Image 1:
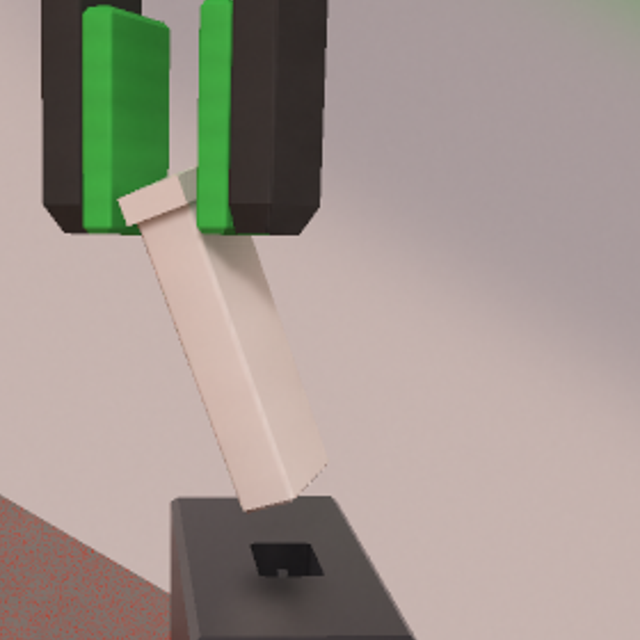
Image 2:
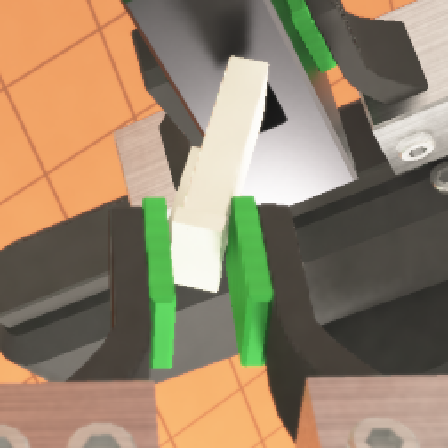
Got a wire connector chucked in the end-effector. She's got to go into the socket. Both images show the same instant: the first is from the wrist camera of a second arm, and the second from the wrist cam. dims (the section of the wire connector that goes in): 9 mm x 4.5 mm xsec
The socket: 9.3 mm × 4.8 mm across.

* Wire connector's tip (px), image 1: (287, 488)
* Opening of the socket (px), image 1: (285, 559)
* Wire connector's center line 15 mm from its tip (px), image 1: (222, 305)
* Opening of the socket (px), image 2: (256, 102)
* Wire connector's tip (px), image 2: (247, 86)
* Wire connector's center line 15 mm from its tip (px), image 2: (217, 184)
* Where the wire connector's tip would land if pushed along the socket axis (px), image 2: (242, 64)
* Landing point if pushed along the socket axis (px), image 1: (286, 538)

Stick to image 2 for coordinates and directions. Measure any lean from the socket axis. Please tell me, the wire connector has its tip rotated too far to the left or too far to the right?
Too far to the right.

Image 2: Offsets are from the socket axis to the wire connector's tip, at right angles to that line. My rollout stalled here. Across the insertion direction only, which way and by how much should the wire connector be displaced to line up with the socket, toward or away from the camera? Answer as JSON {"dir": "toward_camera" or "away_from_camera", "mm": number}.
{"dir": "away_from_camera", "mm": 6.1}

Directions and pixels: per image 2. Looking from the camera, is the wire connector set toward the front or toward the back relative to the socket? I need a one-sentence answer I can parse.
It is set toward the front.

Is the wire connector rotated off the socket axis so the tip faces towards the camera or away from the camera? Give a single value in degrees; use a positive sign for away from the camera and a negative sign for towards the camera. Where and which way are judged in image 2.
-3.1

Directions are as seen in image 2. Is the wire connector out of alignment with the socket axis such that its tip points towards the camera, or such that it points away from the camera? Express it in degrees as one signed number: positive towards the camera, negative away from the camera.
3.1

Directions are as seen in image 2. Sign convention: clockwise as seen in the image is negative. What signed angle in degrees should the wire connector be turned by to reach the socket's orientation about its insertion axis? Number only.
26.7

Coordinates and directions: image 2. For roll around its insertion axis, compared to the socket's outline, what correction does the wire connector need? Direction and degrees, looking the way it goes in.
Counterclockwise 26.7°

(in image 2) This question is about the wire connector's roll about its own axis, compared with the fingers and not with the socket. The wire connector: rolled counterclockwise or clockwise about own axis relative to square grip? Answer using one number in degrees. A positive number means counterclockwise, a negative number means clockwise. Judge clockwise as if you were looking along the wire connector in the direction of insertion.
2.0

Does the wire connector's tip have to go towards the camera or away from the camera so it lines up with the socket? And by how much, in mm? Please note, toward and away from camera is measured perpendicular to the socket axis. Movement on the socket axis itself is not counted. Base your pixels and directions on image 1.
6.1 mm towards

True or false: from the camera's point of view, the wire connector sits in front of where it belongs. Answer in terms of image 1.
False
